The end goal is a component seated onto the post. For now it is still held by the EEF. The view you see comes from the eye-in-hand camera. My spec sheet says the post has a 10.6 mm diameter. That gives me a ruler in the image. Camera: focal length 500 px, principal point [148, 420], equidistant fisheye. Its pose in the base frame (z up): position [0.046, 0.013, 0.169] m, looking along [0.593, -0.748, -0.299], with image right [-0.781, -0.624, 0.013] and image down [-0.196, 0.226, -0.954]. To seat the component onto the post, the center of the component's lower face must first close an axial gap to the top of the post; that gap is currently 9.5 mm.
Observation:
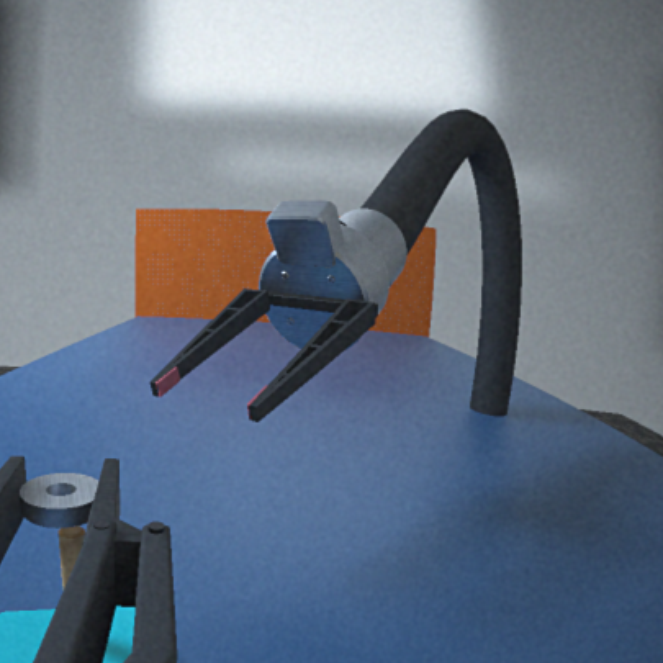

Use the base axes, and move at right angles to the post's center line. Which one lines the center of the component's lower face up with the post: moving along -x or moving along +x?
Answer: -x
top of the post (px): [71, 529]
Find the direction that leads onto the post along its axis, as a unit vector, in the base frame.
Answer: [0.00, 0.00, -1.00]
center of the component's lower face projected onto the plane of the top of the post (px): [63, 529]
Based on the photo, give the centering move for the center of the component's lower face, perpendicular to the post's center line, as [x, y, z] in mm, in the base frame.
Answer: [-1.7, -2.5, 0.0]
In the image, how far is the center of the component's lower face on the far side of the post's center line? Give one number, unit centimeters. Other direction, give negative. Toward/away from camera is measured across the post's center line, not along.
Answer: 0.0
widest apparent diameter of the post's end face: 21 px
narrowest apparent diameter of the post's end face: 10 px
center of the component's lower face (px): [62, 508]
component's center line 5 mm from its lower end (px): [61, 496]
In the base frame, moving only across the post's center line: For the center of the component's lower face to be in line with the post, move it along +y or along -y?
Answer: -y
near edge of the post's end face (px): [71, 534]
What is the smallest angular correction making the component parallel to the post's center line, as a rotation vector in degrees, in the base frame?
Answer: [0, 0, 0]
